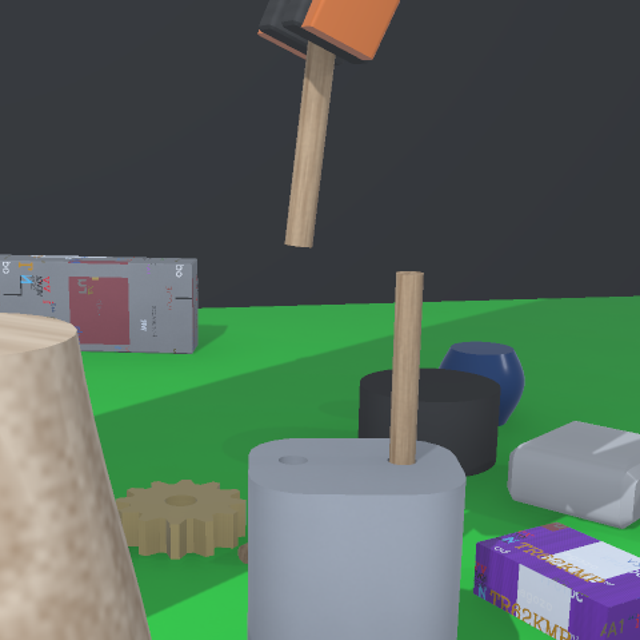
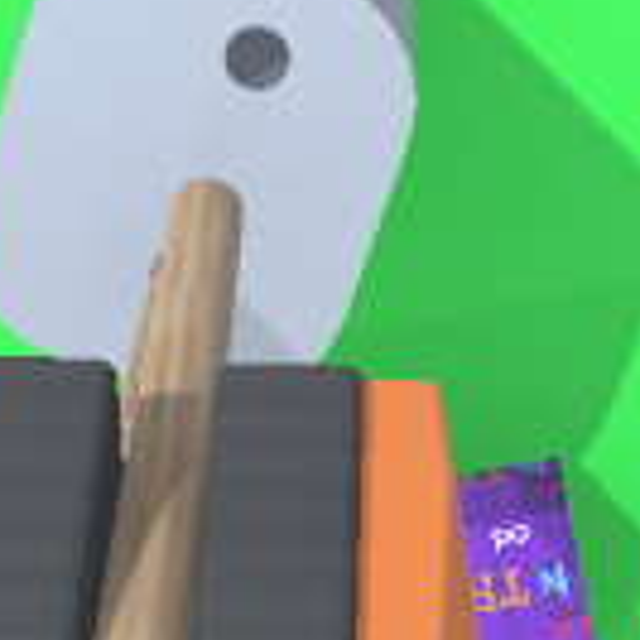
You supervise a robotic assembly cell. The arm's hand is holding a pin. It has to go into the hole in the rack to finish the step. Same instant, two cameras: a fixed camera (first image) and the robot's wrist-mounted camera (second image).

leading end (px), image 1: (298, 245)
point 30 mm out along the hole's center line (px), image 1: (295, 300)
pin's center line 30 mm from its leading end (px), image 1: (319, 68)
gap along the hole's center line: 40 mm
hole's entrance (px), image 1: (293, 460)
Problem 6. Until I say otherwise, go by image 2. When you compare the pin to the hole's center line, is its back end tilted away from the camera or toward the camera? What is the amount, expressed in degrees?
away, 6°
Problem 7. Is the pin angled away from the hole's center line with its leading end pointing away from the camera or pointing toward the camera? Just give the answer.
toward
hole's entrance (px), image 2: (257, 58)
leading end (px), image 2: (207, 211)
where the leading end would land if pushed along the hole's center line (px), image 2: (244, 58)
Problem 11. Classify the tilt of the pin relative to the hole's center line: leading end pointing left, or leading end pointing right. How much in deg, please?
left, 2°
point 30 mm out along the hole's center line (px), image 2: (233, 167)
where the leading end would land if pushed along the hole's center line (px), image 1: (295, 461)
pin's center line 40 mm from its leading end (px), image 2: (159, 550)
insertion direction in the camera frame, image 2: [-0.01, -0.29, 0.96]
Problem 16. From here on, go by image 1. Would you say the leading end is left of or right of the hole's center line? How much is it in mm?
0 mm
